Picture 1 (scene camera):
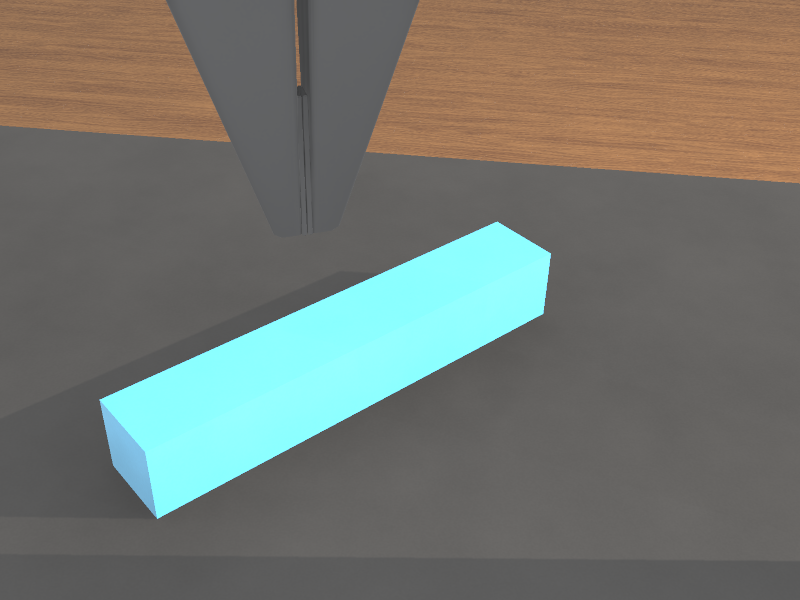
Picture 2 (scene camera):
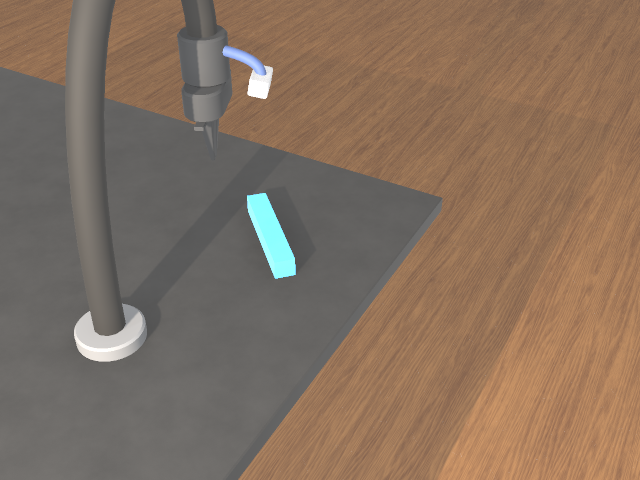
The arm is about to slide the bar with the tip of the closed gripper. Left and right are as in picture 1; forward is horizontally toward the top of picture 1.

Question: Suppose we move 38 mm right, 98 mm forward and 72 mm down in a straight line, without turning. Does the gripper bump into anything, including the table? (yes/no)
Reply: no
